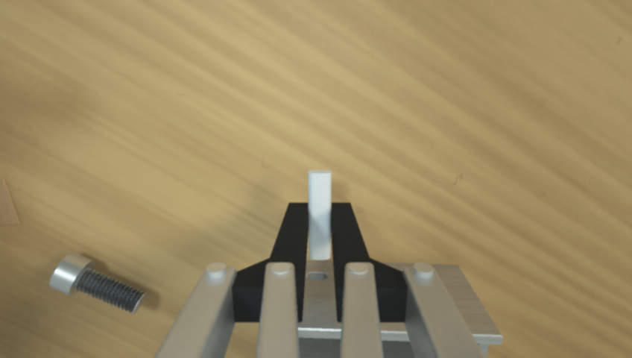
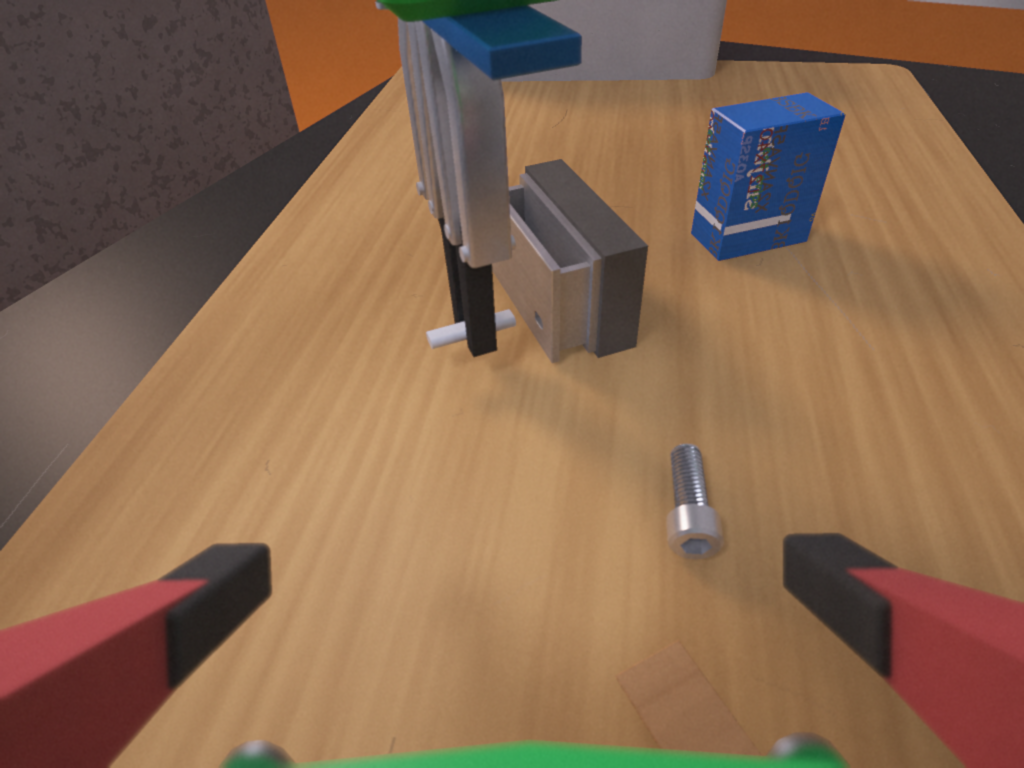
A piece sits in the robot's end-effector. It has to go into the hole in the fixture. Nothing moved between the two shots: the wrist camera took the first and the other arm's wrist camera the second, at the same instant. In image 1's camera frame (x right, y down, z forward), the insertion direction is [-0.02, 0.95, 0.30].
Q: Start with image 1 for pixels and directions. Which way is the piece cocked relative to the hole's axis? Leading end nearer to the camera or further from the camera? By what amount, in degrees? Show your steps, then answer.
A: If it were straight, the piece would be seen about 61° from end-on
It's seen about 61° from end-on
Its tail end leans 61 - 61 = 0°
Final answer: 0°

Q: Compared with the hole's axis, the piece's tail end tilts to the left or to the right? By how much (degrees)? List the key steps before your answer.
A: Leading end at x=319, y=256
30 mm back along its center line: x=319, y=179
If it were straight, that would be at x=321, y=179
The difference has a component of 1.6 px to the left
At about 2.9 px/mm, that's 1.6 / 2.9 = 0.6 mm
Its tail end leans asin(0.6 / 30) = 1° that way, so its leading end points to the right
Final answer: left, 1°

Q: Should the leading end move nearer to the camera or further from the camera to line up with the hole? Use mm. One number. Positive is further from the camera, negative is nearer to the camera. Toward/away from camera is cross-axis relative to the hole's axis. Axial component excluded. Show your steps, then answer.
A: Image 1: leading end at x=319, y=256, hole at x=317, y=275
Image 2: leading end at x=512, y=317, hole at x=538, y=320
Let g be the gap along the axis, d the offset away from image 1's camera, and s the offset to the right in image 1
s ≈ 0.8 mm
In image 1 it looks 6.8 mm out along the axis: 0.85 g + 0.53 d = 6.8
In image 2 it looks -3.5 mm across the axis (down is positive): 0.78 d - 0.63 s = -3.5
Solving: g = 10.4 mm, d = -3.8 mm
Final answer: 3.8

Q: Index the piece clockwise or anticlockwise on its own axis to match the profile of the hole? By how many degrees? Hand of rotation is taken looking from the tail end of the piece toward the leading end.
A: clockwise, 2°
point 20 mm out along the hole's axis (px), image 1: x=318, y=228
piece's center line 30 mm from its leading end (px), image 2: x=436, y=338
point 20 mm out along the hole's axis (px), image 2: x=489, y=333
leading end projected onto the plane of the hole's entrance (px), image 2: x=537, y=311
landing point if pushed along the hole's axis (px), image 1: x=319, y=281

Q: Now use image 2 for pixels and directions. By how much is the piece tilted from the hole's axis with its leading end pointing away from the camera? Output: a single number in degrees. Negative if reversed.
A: 1
